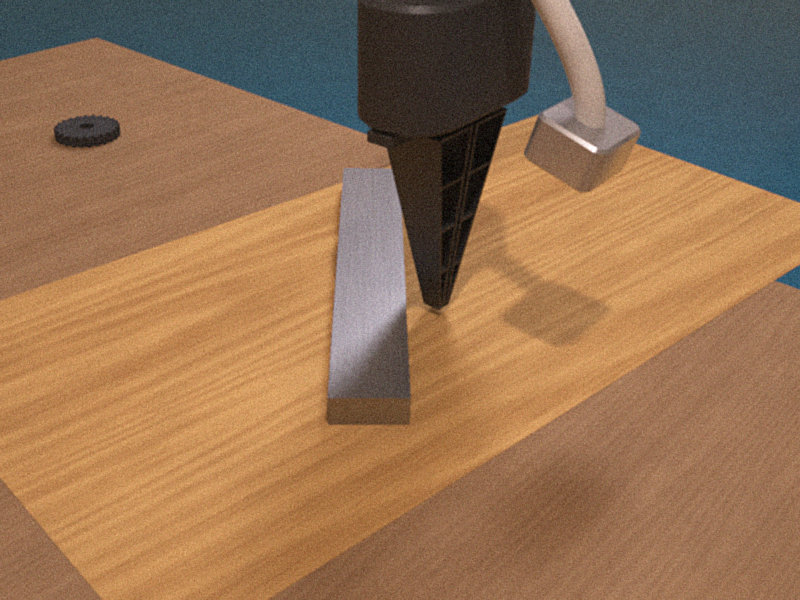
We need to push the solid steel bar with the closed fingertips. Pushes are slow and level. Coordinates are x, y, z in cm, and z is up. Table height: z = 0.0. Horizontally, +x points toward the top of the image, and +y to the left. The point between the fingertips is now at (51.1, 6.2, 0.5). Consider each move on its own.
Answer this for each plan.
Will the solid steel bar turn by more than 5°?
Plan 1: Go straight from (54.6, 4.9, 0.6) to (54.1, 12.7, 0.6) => Yes
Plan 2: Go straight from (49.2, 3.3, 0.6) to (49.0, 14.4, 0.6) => Yes
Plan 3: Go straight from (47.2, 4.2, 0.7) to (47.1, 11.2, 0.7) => Yes
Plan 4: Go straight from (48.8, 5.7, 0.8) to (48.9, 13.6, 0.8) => Yes
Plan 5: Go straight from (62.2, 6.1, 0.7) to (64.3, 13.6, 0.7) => Yes
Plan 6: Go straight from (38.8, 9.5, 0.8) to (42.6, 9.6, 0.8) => No
